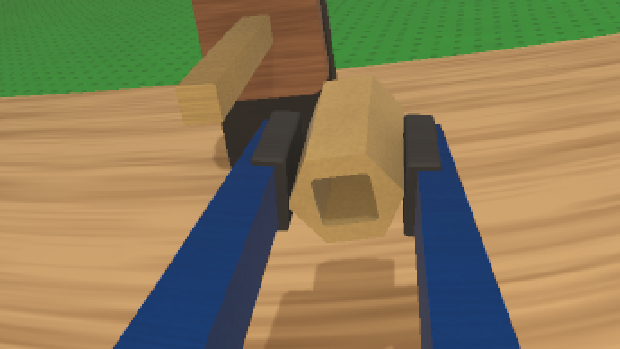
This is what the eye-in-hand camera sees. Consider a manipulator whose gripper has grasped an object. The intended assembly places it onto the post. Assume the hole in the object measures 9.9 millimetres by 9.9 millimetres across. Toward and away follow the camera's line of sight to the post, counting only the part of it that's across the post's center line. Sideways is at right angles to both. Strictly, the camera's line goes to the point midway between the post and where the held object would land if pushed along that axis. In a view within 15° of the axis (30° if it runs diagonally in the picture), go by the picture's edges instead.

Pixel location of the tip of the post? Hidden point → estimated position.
(198, 105)

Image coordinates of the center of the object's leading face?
(356, 114)

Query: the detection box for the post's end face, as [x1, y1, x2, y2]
[174, 83, 223, 125]

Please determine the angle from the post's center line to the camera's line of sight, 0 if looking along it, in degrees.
28°

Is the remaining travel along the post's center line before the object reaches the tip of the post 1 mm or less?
Yes

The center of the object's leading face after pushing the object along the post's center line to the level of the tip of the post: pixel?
(357, 112)

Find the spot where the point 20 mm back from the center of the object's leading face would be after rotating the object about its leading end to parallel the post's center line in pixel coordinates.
(351, 157)

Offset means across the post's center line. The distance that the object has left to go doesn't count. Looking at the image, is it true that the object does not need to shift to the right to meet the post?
Yes

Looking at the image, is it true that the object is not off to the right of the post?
No

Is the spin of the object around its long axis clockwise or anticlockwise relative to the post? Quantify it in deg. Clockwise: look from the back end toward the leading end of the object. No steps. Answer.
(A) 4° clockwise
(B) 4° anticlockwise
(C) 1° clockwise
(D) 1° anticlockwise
B

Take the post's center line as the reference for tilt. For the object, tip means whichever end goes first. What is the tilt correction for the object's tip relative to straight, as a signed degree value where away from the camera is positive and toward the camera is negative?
+4°

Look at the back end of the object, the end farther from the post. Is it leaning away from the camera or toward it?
Away
